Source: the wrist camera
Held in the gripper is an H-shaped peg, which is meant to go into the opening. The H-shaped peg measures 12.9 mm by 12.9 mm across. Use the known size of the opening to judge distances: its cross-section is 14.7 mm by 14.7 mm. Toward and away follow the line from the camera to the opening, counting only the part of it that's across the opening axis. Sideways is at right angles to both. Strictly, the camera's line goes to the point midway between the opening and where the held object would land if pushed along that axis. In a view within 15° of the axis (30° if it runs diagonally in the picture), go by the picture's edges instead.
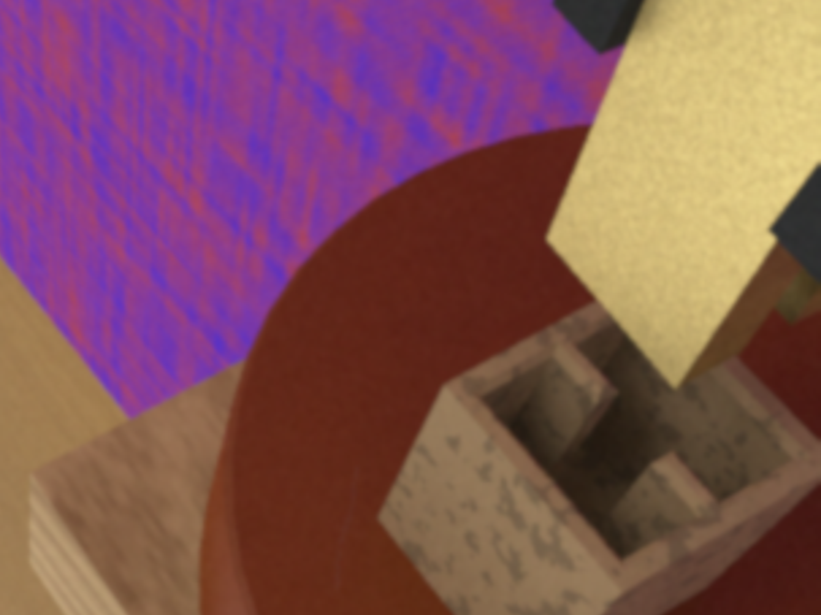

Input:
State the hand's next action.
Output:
Tilt the H-shaped peg's back end 2° right and 7° farther from the camera, pivoting on its leading end. Twist it 3° counterclockwise, as seen from its back end. Move the H-shaped peg 2.9 mm right and 5.0 mm closer to the camera. Then slide it straight in.
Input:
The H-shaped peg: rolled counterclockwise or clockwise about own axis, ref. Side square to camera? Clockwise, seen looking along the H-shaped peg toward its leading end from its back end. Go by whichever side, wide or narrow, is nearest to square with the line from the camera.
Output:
clockwise
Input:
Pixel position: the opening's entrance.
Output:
(637, 423)
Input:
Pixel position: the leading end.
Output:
(696, 263)
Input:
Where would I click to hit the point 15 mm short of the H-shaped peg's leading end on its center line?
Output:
(789, 110)
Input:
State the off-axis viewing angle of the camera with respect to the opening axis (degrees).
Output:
37°
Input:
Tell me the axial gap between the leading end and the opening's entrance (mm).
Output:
10.0 mm
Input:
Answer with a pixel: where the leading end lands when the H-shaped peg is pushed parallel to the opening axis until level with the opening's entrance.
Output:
(635, 351)
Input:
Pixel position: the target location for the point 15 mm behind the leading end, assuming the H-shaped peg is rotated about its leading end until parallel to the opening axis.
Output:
(816, 93)
